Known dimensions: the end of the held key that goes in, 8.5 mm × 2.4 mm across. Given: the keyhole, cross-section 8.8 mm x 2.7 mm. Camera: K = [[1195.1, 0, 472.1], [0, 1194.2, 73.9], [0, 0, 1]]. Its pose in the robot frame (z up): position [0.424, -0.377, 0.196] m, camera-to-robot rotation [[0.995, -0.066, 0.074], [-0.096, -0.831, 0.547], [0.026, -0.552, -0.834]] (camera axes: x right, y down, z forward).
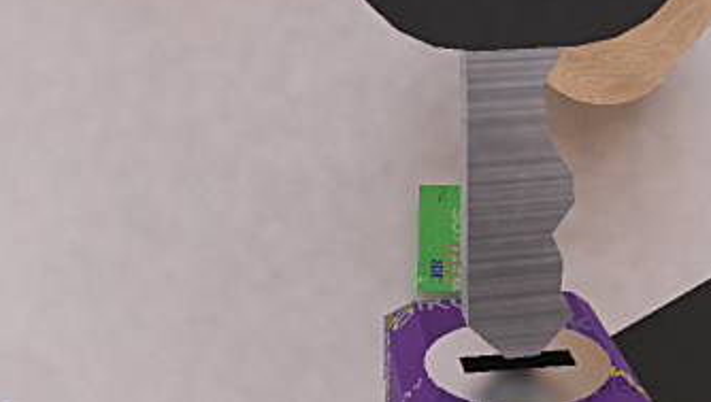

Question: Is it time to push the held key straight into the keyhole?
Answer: Not yet. Turn the held key 2° clockwise, as seen from its tail end. Then guide it straight in.
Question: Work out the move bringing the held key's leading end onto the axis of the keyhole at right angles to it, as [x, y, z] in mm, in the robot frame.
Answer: [0.0, 0.0, 0.0]
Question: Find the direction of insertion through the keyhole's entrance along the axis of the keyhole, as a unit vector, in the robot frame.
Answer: [-0.05, -0.68, -0.73]
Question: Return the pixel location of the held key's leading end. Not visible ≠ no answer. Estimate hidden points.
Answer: x=518, y=349
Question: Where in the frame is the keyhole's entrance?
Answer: x=517, y=361
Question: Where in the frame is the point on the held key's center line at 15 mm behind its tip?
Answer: x=519, y=166
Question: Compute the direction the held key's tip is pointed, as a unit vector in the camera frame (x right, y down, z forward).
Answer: [0.00, 0.97, 0.25]
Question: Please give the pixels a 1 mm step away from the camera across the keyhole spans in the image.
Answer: 6.0
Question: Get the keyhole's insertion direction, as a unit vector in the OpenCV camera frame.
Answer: [-0.01, 0.97, 0.23]
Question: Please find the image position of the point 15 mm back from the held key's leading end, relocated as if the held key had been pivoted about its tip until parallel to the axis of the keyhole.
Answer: x=522, y=165
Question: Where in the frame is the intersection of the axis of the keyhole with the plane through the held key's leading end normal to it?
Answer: x=517, y=349
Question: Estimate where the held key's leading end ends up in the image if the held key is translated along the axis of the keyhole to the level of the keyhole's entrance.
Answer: x=518, y=361
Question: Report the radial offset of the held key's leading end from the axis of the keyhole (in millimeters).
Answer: 0
